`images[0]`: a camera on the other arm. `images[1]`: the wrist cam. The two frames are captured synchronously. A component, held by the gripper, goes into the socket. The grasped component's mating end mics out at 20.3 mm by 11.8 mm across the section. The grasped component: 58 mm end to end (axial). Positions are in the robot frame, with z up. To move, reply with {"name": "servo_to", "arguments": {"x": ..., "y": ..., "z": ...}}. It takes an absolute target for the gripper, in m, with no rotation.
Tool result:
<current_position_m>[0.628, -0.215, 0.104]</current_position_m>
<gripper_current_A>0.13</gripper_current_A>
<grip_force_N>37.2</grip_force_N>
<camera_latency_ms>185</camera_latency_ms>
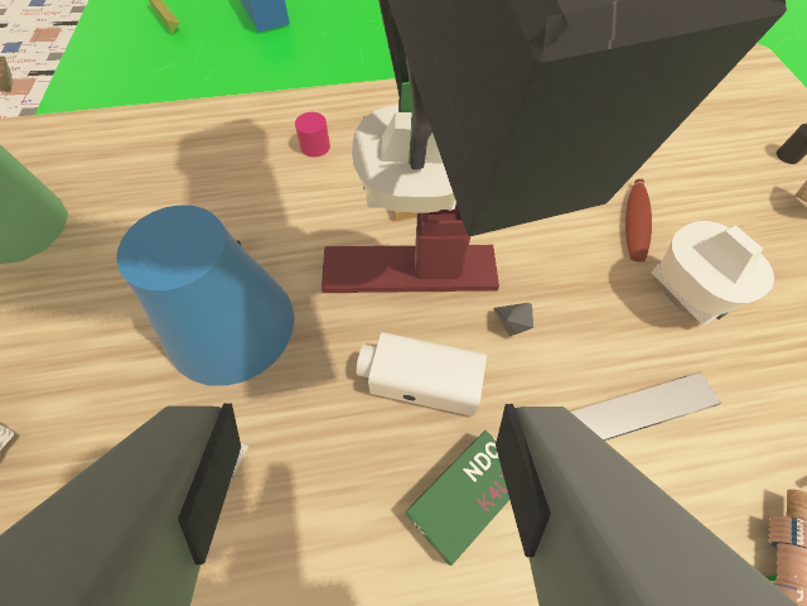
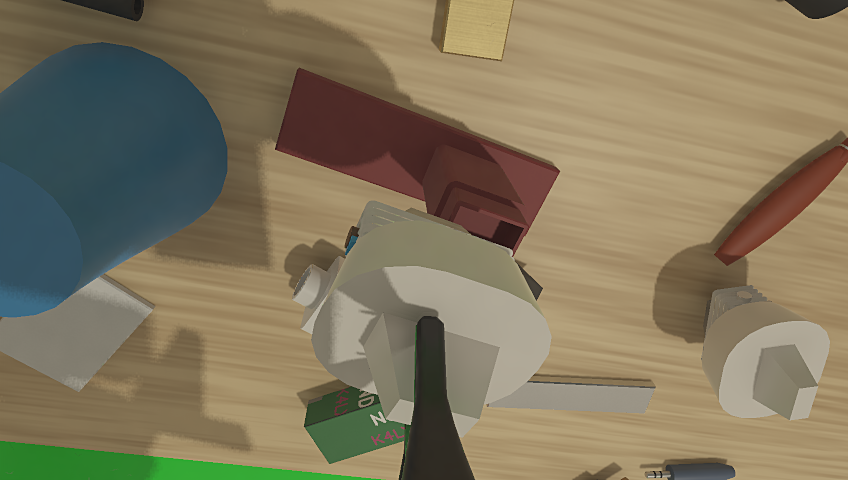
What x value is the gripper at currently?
0.628 m
